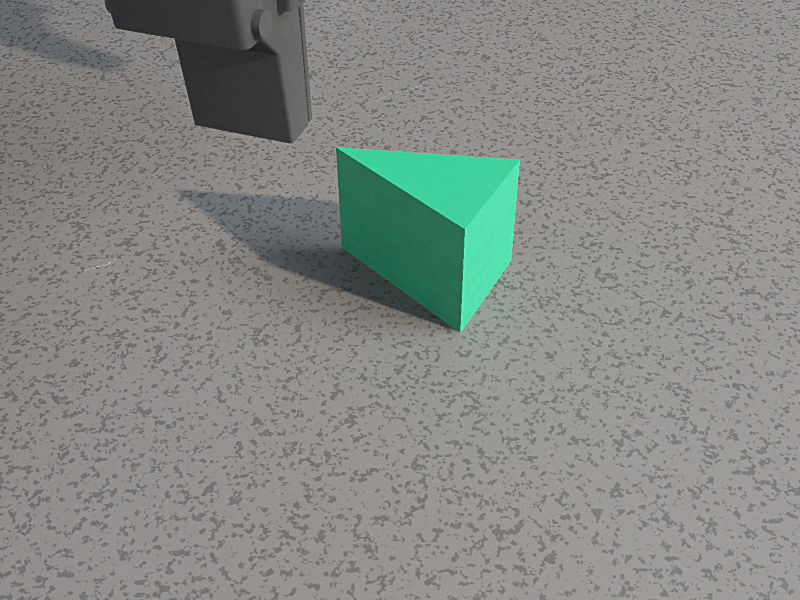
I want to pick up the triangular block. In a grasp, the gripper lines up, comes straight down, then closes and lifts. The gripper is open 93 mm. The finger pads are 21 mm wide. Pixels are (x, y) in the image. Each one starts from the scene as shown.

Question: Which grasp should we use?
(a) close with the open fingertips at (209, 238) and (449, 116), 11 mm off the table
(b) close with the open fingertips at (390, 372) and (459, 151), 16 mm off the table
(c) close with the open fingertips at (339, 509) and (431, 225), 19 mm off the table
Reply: (b)

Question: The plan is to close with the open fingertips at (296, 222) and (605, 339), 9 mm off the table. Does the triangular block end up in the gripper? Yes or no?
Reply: Yes

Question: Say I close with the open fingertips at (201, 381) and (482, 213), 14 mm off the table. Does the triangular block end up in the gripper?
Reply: No.

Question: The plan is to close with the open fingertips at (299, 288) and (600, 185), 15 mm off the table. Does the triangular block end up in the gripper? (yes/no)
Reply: yes

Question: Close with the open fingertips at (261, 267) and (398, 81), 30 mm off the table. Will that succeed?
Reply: Yes.

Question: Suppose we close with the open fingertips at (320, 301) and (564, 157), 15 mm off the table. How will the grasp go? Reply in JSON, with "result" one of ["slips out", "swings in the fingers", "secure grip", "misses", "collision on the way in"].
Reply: {"result": "secure grip"}

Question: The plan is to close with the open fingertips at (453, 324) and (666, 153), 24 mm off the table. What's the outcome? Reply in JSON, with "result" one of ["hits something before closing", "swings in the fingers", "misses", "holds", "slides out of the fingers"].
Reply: {"result": "misses"}

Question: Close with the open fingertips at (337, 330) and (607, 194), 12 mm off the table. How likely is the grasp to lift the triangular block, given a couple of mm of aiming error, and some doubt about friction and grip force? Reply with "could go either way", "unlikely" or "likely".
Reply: likely
